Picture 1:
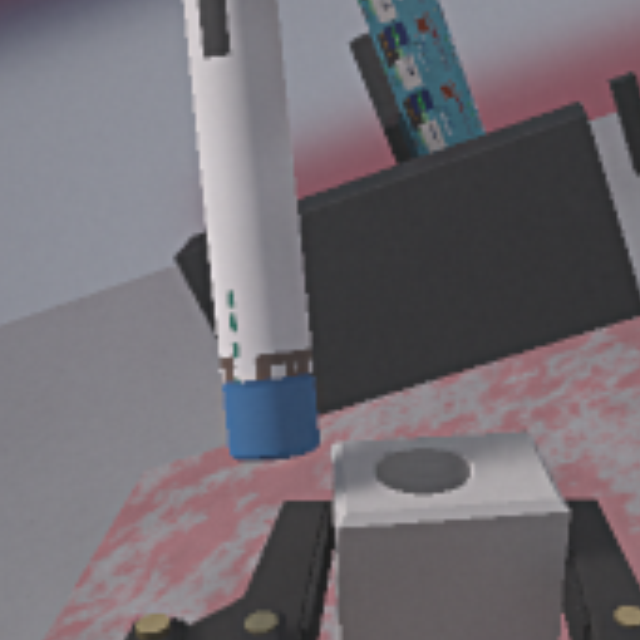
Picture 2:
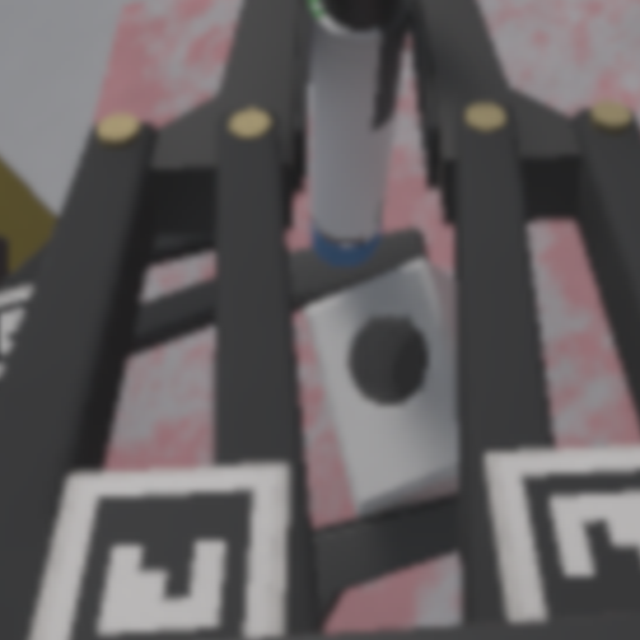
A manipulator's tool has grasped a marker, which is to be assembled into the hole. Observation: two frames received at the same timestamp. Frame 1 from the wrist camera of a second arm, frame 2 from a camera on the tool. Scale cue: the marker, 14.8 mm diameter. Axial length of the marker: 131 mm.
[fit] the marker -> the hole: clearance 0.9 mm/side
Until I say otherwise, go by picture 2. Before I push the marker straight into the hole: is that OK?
Not yet. Tilt the marker's tail end 16.1 degrees down in the image and 12.0 degrees away from the camera, pivoting on its leading end. Shift the marker 18 mm down in the image and 17 mm towards the camera. Then push it straight in.
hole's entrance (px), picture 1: (423, 467)
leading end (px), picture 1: (275, 454)
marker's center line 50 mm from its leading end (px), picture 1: (246, 152)
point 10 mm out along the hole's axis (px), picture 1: (424, 416)
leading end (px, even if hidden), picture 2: (345, 232)
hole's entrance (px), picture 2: (388, 359)
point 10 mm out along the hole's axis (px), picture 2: (374, 355)
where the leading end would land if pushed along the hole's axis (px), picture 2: (351, 235)
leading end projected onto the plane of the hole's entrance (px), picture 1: (277, 477)
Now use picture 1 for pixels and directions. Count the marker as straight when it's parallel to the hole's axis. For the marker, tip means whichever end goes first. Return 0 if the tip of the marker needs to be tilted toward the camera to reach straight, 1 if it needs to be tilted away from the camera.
1
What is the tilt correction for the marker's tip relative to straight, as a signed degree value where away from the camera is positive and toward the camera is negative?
+19.5°
